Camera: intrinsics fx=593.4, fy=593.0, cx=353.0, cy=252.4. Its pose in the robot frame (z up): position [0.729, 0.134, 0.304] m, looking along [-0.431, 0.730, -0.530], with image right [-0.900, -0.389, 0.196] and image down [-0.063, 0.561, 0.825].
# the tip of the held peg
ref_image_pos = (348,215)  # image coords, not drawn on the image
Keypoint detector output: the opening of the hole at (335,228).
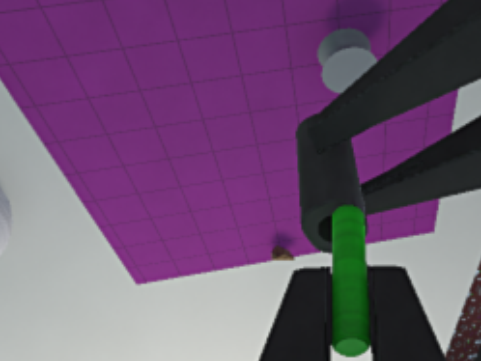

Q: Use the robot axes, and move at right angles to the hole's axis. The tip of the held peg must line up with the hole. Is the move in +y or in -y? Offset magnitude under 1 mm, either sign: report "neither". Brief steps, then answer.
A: Move right ≈ -4.1 mm, along [-0.89, -0.45, 0.07]
Move away from the camera ≈ 5.1 mm, along [-0.42, 0.86, 0.29]
y: -4.1 × -0.45 + 5.1 × 0.86 = 6.2 mm
=> +y
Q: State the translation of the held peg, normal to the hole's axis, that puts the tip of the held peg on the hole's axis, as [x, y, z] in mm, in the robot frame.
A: [1.5, 6.2, 1.2]
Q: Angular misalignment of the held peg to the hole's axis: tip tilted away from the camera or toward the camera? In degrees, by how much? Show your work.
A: If it were straight, the held peg would be seen about 37° from end-on
It's seen about 41° from end-on
Its rear end leans 41 - 37 = 4° away from the camera, so its tip points toward the camera
=> Toward, 4°
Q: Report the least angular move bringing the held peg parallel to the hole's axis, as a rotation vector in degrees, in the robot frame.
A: [5, -3, -2]
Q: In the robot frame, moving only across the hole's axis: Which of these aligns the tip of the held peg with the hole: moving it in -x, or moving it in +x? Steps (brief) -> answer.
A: Move right ≈ -4.1 mm, along [-0.89, -0.45, 0.07]
Move away from the camera ≈ 5.1 mm, along [-0.42, 0.86, 0.29]
x: -4.1 × -0.89 + 5.1 × -0.42 = 1.5 mm
=> +x
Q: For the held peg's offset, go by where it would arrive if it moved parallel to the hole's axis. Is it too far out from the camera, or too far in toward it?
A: Too far in toward the camera, 5.1 mm.
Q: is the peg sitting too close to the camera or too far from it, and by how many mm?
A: too close to the camera, 5.1 mm
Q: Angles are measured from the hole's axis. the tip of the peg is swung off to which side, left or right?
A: right
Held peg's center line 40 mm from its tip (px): (351,333)
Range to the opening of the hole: 16.6 cm
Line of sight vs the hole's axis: 38°
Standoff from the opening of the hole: 1.4 mm
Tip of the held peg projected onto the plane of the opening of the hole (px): (347,212)
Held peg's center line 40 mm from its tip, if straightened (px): (365,323)
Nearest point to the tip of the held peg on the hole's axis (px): (335,231)
